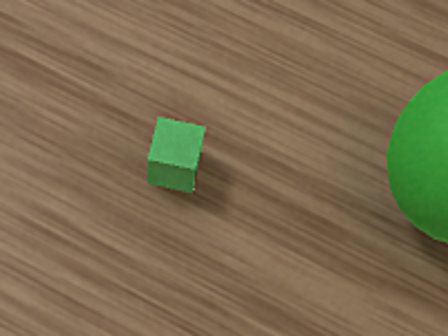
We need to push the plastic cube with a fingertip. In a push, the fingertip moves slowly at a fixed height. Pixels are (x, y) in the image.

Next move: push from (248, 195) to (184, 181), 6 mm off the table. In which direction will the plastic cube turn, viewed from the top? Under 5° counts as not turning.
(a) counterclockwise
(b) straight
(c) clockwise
c
